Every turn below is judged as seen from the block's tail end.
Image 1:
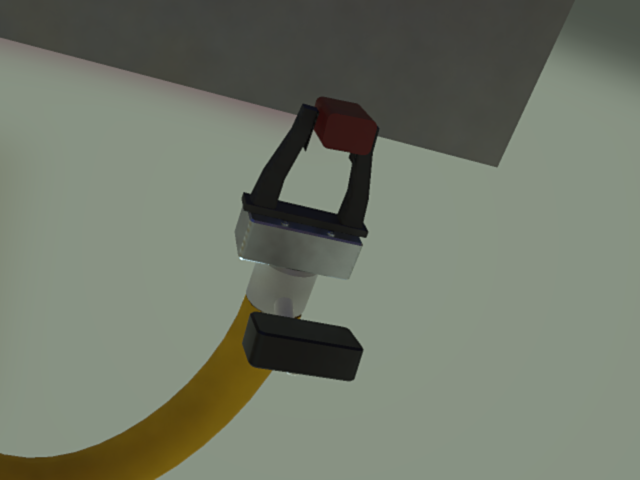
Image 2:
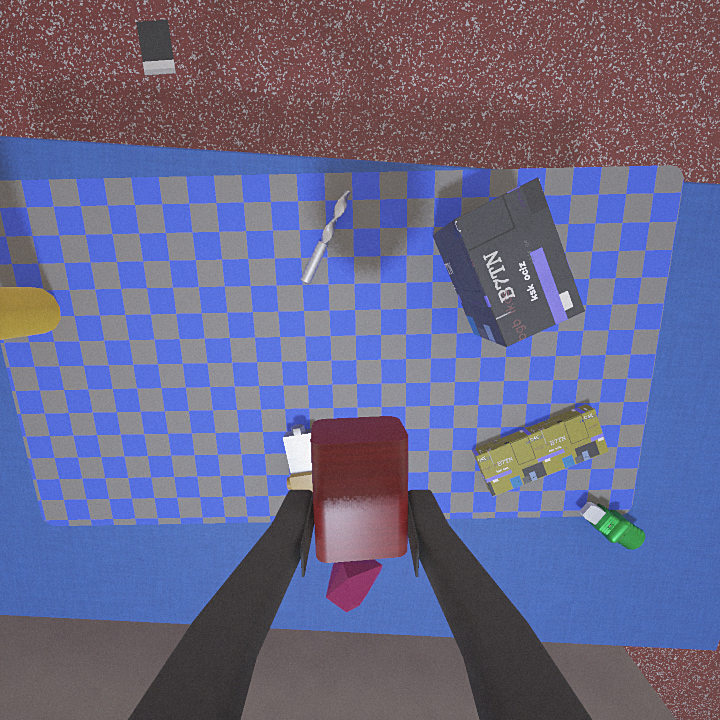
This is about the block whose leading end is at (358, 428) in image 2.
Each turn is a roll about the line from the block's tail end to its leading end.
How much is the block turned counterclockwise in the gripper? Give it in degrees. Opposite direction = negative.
-5
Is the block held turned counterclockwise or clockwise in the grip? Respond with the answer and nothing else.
clockwise
